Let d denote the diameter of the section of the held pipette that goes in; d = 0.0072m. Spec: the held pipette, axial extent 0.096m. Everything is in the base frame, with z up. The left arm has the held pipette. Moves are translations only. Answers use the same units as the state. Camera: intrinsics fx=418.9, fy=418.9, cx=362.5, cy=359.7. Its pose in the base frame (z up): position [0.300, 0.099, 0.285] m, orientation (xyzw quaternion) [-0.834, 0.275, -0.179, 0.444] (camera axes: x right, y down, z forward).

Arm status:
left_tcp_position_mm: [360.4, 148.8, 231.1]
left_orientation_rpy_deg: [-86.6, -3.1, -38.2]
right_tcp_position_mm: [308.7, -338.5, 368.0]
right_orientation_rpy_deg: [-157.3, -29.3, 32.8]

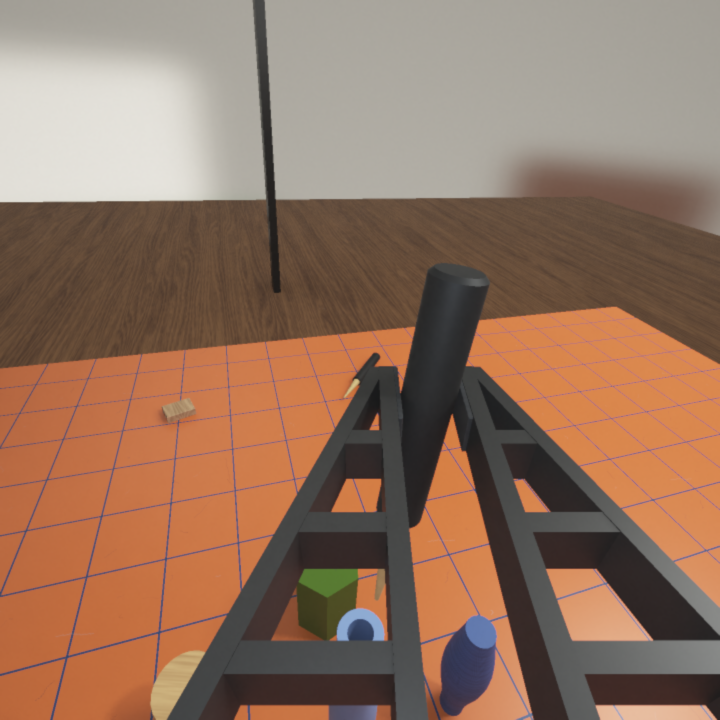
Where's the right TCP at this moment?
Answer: [308.7, -338.5, 368.0]

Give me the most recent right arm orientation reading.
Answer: [-157.3, -29.3, 32.8]
